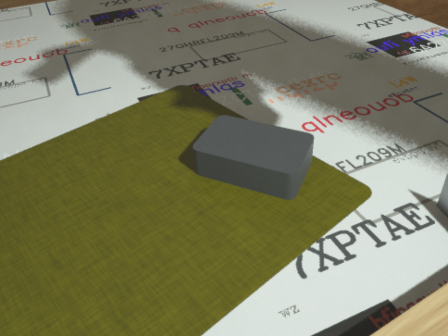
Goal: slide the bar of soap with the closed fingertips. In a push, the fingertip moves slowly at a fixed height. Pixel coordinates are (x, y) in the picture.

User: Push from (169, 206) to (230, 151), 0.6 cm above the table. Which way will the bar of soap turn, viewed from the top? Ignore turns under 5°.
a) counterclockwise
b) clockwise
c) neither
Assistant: b
